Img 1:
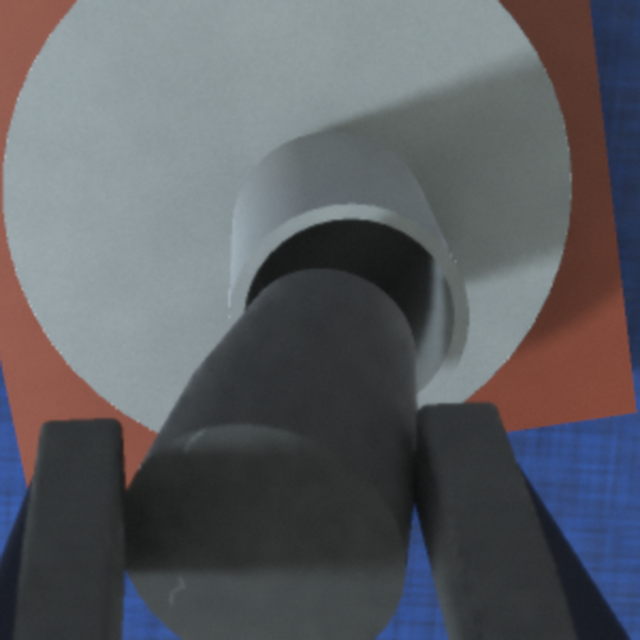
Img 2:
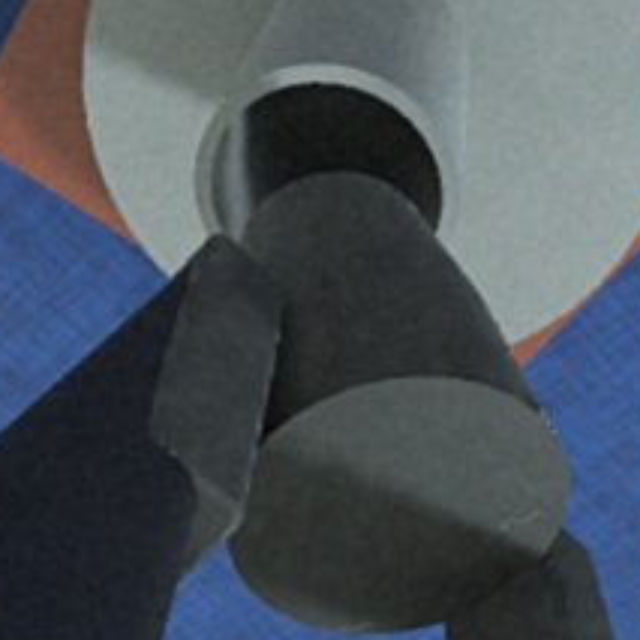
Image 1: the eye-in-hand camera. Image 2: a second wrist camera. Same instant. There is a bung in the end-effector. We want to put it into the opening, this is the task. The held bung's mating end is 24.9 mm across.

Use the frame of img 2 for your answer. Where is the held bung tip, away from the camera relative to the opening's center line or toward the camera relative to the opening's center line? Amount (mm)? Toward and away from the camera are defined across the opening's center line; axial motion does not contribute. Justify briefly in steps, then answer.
Img 2: tip at (333, 261), opening at (325, 196)
Img 1: tip at (327, 347), opening at (349, 320)
Let g be the gap along the axis, d the offset away from img 2's camera, and s the offset to the right in img 2
s ≈ 2.6 mm
In img 2 it looks 6.0 mm out along the axis: 0.44 g + 0.9 d - 0.02 s = 6.0
In img 1 it looks 2.6 mm out along the axis: 0.34 g - 0.9 d + 0.29 s = 2.6
Solving: g = 10.1 mm, d = 1.8 mm
Answer: away, 1.8 mm
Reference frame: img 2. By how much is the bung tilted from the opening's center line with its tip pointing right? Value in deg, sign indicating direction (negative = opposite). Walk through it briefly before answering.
Tip at (333, 261)
30 mm back along its center line: (382, 450)
If it were straight, that would be at (287, 439)
The difference has a component of 95.3 px right
At about 12.38 px/mm, that's 95.3 / 12.38 = 7.7 mm
Its tail end leans asin(7.7 / 30) = 15° that way, so its tip points left
Answer: -15
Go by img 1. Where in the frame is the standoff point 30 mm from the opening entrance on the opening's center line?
(369, 421)
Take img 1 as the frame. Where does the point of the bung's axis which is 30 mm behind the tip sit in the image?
(276, 501)
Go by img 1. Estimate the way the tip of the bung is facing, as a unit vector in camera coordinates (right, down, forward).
[0.21, -0.35, 0.91]
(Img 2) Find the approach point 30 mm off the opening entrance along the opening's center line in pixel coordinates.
(280, 346)
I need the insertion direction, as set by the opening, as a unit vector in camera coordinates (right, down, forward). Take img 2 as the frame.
[0.10, -0.58, 0.81]
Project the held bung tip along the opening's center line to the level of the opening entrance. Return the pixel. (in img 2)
(344, 217)
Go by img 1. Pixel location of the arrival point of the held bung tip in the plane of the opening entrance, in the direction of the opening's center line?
(323, 318)
